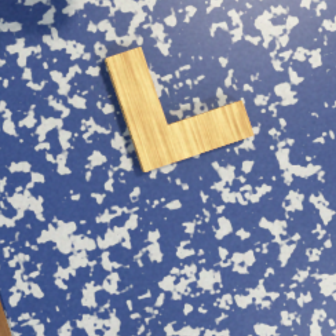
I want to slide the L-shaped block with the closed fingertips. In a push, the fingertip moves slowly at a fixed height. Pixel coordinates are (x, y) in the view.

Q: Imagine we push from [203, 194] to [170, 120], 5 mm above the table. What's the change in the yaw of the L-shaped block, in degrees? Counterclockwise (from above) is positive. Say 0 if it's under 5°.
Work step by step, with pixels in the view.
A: In the view, it goes mostly up.
The center of mass is at [168, 117].
The push's line passes through the center of mass.
Pushing up, through the center of mass, slides it with almost no turn.
Answer: 0
